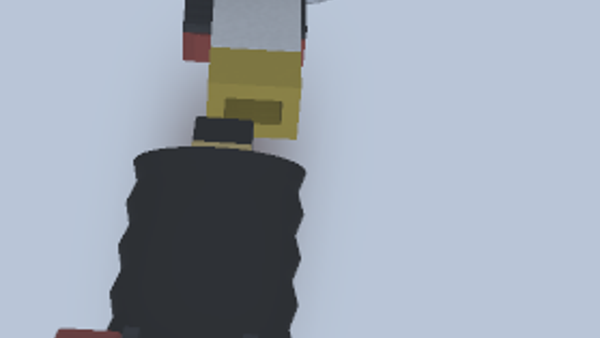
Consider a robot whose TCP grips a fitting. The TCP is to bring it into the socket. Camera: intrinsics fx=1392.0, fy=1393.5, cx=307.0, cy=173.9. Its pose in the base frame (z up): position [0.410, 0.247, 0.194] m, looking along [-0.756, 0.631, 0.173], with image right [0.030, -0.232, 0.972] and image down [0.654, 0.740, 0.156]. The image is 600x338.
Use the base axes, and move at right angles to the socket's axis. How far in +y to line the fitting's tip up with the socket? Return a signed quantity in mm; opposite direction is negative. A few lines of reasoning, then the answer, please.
Move right ≈ 3.0 mm, along [0.02, -0.17, 0.99]
Move away from the camera ≈ 3.7 mm, along [0.00, 0.99, 0.17]
y: 3.0 × -0.17 + 3.7 × 0.99 = 3.2 mm
=> +3.2
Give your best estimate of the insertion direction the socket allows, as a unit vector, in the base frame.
[-1.00, 0.00, 0.02]
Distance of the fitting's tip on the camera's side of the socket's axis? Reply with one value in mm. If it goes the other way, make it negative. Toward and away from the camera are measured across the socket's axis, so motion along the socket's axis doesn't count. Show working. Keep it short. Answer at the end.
Tip at (224, 128), socket at (253, 111)
Gap along the axis ≈ 7.8 mm
Pushed straight in, it lands at (227, 84)
Its miss has a component of 26.1 px toward the camera
Scale that way ≈ 7.05 px/mm
Offset = 26.1 / 7.05 = 3.7 mm
=> +3.7
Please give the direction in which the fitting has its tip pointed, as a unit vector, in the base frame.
[-0.99, -0.10, 0.05]
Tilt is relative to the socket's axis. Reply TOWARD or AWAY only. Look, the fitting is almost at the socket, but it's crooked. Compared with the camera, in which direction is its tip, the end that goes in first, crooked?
TOWARD
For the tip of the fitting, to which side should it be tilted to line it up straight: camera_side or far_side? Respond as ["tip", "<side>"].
["tip", "far_side"]
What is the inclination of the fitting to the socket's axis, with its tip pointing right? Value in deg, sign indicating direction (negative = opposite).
+3
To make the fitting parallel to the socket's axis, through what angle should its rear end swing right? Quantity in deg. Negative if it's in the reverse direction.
+3
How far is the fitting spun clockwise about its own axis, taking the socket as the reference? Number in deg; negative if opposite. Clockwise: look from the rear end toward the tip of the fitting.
-1
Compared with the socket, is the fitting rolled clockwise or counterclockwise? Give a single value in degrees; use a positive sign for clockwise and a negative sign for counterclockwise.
-1
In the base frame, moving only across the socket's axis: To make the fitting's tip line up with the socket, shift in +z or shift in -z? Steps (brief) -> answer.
Move right ≈ 3.0 mm, along [0.02, -0.17, 0.99]
Move away from the camera ≈ 3.7 mm, along [0.00, 0.99, 0.17]
z: 3.0 × 0.99 + 3.7 × 0.17 = 3.6 mm
=> +z
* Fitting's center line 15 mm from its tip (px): (212, 232)
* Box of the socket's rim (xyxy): [223, 97, 282, 125]
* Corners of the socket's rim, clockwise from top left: (224, 97), (282, 101), (280, 125), (223, 122)
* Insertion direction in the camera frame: [-0.01, -0.65, 0.76]
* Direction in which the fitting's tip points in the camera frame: [0.04, -0.72, 0.69]
